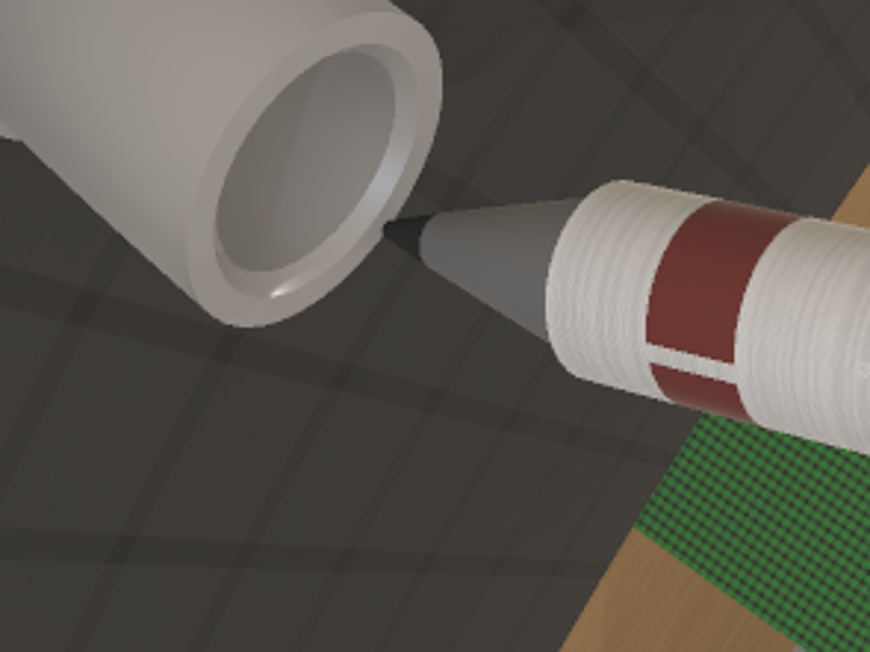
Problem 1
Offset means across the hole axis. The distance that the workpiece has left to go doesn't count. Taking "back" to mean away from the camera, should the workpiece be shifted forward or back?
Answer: forward
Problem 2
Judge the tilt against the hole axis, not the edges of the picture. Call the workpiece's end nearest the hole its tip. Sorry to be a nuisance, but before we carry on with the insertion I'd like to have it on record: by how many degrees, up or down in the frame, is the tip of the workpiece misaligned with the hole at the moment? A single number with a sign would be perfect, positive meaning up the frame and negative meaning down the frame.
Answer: -16°
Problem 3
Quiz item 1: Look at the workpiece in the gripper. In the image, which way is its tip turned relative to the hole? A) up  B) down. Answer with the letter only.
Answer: B
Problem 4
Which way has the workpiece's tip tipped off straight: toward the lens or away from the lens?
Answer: Away from the lens, by 16°.
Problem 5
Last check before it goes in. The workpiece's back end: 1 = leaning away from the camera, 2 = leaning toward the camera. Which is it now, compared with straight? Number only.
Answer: 2
